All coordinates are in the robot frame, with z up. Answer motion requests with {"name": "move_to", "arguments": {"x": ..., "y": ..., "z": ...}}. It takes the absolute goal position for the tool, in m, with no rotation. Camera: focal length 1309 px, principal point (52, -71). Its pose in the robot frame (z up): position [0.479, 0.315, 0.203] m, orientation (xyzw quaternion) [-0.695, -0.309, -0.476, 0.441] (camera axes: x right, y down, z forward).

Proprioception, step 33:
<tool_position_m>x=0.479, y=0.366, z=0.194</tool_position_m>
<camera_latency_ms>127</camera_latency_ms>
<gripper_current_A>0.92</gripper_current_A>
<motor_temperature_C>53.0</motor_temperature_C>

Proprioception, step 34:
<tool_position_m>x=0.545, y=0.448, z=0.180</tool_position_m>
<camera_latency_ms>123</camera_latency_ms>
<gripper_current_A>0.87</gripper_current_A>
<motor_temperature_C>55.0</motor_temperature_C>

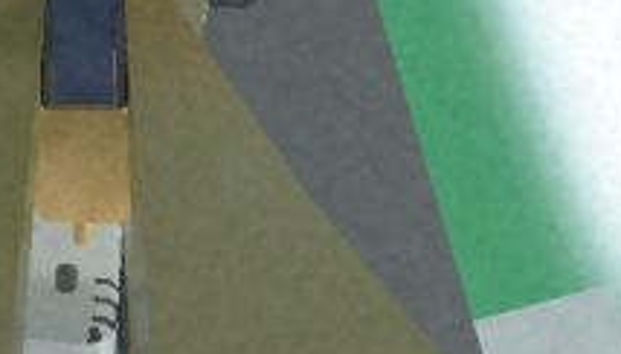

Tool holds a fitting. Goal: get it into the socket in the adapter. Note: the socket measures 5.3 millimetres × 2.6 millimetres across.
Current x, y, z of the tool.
x=0.545, y=0.448, z=0.180
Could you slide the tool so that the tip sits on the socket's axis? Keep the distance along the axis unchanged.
{"name": "move_to", "arguments": {"x": 0.544, "y": 0.447, "z": 0.179}}
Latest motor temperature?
55.0 C
